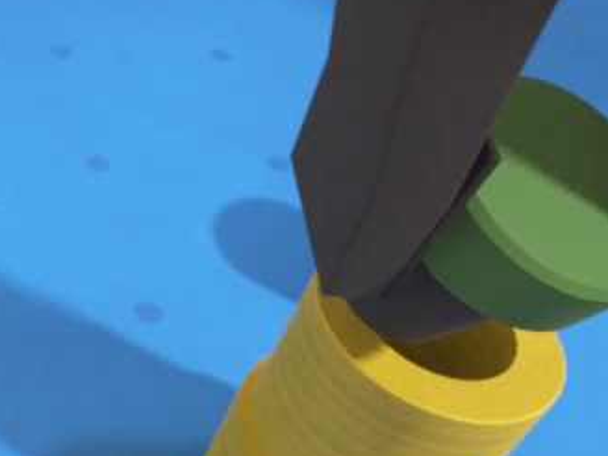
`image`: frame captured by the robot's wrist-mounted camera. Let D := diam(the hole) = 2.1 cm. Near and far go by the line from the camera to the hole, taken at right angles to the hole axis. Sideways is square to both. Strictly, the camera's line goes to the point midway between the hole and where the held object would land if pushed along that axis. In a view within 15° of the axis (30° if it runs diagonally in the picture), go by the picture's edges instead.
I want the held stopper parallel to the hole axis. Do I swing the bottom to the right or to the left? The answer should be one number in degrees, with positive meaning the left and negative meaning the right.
-19
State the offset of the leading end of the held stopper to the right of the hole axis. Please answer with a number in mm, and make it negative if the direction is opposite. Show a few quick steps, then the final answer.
Bottom at [392, 281], hole at [437, 318]
Gap along the axis ≈ 4.2 mm
Pushed straight in, it lands at [379, 302]
Its miss has a component of 57.5 px to the left
Scale that way ≈ 7.99 px/mm
Offset = 57.5 / 7.99 = 7.2 mm
Final answer: -7.2
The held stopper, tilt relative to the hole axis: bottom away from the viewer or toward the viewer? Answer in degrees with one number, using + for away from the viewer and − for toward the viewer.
8
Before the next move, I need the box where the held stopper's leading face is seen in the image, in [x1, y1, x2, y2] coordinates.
[334, 223, 449, 343]
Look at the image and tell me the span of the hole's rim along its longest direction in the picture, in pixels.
170
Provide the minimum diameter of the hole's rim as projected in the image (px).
99
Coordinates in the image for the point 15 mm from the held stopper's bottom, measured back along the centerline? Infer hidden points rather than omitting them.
[471, 233]
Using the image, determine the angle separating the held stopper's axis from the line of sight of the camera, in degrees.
46
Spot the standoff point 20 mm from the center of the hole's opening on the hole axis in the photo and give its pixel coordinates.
[509, 212]
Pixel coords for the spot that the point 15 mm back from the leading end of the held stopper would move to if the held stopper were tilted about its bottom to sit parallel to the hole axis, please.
[441, 201]
